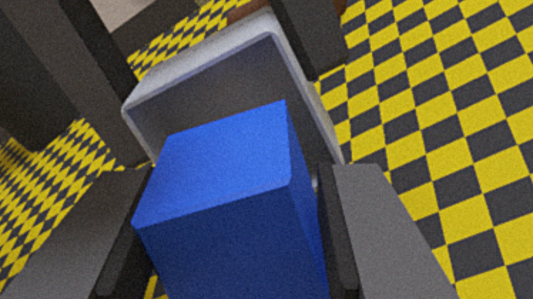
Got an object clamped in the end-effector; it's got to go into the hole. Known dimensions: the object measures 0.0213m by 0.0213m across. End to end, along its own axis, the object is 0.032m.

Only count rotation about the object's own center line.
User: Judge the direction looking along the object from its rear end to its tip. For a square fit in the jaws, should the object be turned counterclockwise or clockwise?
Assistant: clockwise

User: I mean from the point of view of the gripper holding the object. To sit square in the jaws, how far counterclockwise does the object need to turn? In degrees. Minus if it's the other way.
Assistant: -16
